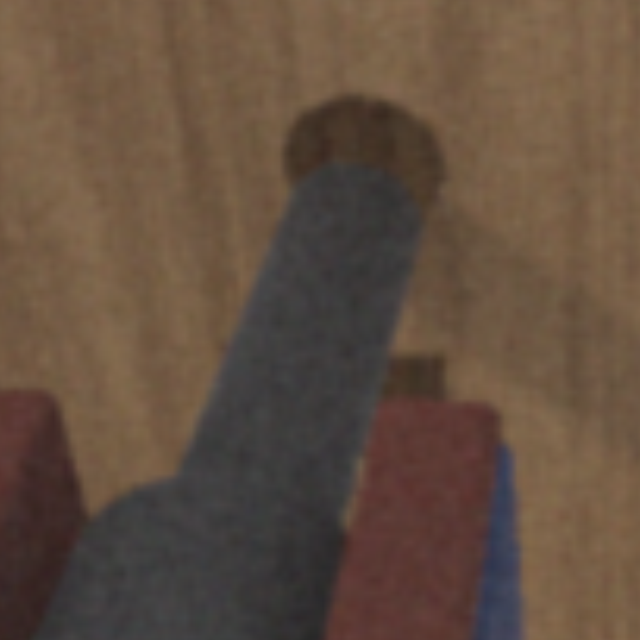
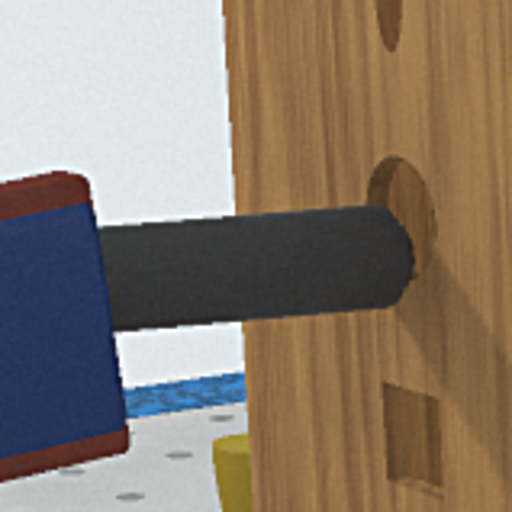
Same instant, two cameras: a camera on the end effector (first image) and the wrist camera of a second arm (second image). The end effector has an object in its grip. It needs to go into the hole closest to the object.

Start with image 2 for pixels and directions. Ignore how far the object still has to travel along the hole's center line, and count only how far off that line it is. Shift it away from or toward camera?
Toward
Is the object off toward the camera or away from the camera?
away from the camera
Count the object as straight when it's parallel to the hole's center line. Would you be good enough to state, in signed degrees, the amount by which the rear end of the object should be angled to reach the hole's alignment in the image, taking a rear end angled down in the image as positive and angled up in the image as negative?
+2°
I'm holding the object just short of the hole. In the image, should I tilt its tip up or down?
Up
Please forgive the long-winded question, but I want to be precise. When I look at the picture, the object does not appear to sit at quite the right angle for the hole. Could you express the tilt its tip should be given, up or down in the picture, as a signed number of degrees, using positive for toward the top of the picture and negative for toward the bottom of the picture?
+2°
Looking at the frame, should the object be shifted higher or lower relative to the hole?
Higher
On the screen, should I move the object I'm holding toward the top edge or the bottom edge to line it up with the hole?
top
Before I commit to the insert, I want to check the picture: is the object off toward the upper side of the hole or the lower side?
It's off toward the lower side in the picture.
